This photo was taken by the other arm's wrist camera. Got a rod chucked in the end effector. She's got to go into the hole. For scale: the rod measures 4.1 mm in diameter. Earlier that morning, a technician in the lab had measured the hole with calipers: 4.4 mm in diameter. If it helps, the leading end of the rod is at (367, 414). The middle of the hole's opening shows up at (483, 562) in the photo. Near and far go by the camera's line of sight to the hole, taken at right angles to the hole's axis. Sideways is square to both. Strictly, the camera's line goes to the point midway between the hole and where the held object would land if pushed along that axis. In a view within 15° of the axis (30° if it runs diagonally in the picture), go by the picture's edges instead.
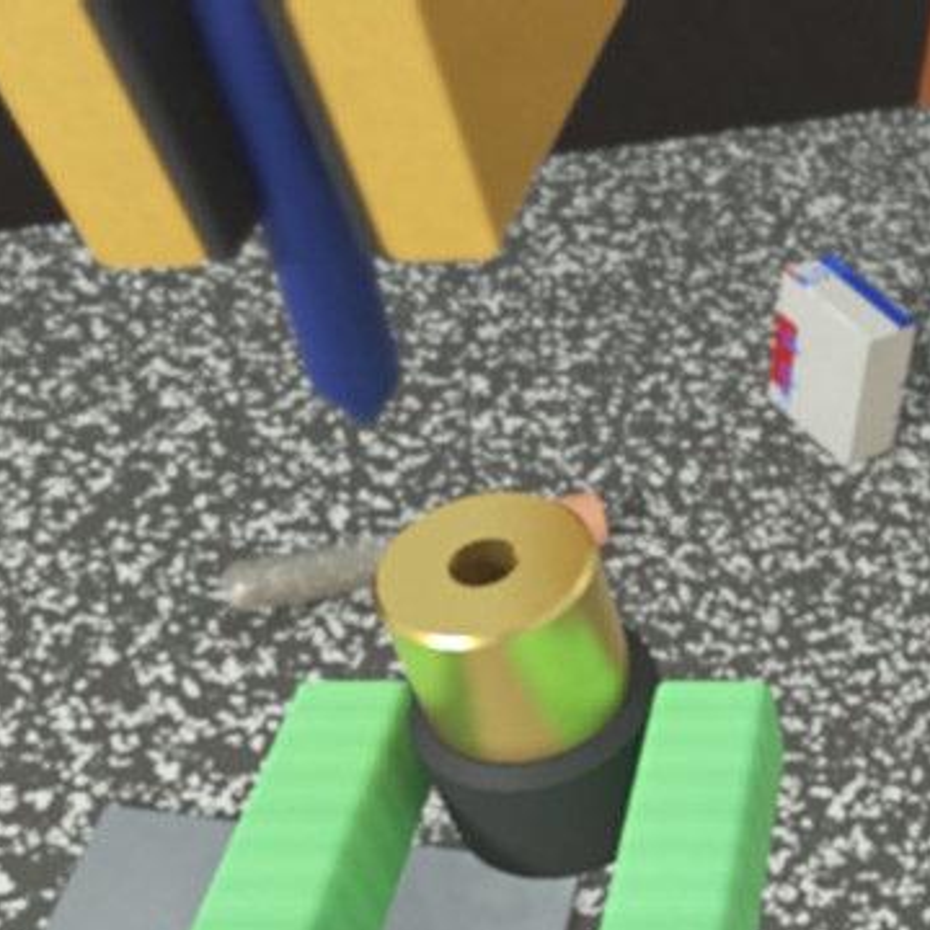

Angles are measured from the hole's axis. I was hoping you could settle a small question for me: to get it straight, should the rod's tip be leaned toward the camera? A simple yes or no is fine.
Yes
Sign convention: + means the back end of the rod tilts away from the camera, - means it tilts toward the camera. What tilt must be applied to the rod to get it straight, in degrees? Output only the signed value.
+3
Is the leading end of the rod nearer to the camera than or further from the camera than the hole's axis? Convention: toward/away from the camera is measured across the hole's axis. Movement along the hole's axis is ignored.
nearer
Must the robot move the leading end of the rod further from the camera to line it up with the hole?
yes
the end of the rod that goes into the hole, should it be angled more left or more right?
right
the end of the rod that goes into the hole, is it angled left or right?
left
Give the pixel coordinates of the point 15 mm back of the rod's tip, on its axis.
(285, 128)
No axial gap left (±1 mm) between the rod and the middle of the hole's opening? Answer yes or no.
no
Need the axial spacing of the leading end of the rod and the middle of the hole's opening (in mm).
21.0 mm
